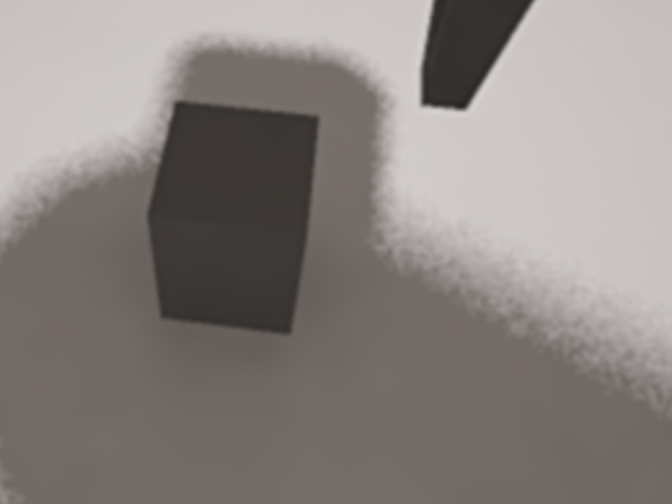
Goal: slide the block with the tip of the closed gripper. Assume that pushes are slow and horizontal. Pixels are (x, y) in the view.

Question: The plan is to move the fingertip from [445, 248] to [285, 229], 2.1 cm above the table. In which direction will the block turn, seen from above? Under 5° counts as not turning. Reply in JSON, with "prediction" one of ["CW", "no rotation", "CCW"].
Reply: {"prediction": "no rotation"}
